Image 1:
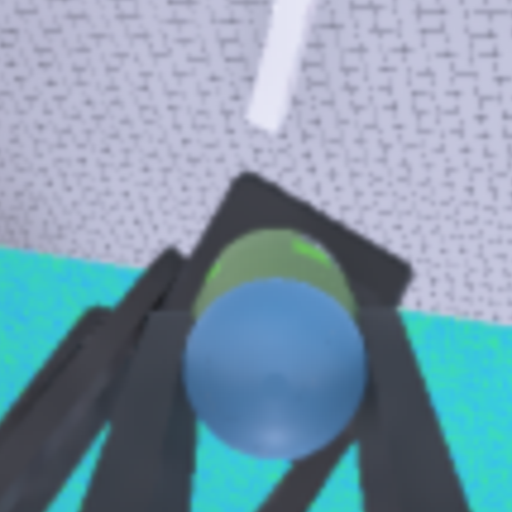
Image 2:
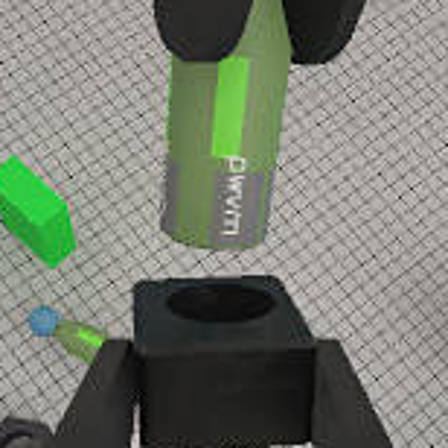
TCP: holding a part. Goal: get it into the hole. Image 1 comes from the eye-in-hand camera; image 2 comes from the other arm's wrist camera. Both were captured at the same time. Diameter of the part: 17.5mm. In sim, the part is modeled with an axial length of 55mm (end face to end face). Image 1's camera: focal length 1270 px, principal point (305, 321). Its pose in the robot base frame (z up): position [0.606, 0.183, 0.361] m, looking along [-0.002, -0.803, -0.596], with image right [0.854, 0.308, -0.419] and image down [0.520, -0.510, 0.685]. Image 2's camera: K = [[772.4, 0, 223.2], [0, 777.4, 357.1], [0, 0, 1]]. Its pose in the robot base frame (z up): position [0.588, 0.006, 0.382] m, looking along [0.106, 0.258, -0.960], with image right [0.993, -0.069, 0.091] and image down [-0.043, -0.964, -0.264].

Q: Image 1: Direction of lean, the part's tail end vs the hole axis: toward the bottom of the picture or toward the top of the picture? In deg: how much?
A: down, 5°

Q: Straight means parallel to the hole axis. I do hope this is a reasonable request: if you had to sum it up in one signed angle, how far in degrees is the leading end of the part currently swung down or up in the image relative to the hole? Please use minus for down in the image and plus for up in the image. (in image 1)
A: +5°

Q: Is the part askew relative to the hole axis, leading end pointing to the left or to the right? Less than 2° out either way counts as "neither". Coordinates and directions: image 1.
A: left

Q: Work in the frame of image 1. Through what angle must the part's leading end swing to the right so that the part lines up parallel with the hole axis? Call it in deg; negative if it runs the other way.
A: 3

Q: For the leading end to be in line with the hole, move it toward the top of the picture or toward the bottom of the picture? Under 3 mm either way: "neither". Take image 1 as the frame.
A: neither

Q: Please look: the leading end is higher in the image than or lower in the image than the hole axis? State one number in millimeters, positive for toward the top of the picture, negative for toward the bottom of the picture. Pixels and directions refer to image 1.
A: 1.7
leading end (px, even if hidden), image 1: (276, 299)
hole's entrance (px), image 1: (283, 309)
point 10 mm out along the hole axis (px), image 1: (279, 312)
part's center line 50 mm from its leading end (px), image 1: (275, 374)
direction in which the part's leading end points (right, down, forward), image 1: [-0.02, -0.14, 0.99]
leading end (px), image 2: (212, 233)
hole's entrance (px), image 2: (220, 302)
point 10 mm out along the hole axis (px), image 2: (220, 243)
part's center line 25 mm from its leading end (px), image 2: (229, 69)
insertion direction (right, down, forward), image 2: [-0.01, 0.91, 0.42]
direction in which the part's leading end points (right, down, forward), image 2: [-0.11, 0.89, 0.45]
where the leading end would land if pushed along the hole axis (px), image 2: (212, 299)
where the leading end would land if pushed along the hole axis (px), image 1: (281, 296)

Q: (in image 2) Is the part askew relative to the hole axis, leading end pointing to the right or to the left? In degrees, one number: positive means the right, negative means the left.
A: -6

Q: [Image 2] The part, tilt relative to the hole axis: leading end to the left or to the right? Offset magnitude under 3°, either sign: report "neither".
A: left
